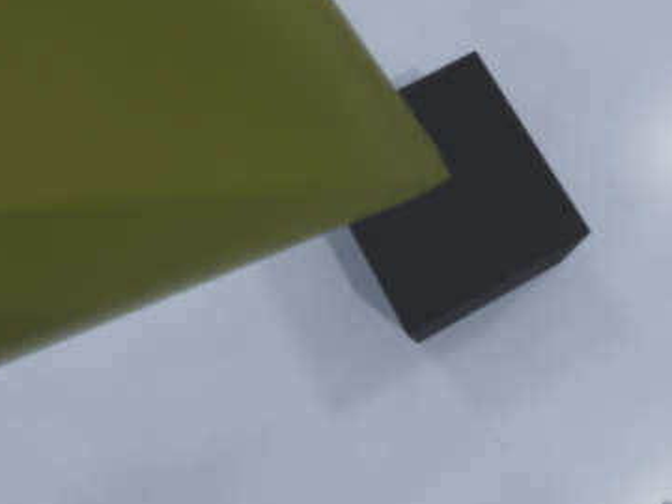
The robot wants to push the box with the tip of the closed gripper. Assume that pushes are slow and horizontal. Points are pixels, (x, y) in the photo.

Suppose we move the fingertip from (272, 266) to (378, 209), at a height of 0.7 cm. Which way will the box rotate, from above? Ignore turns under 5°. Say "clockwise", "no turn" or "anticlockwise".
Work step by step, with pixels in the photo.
In the photo, it goes mostly right.
The center of mass is at (444, 208). Projected to the push's height, it's at (445, 221).
The push's line passes above the center of mass.
Pushing right, above the center of mass, turns it clockwise.
Answer: clockwise
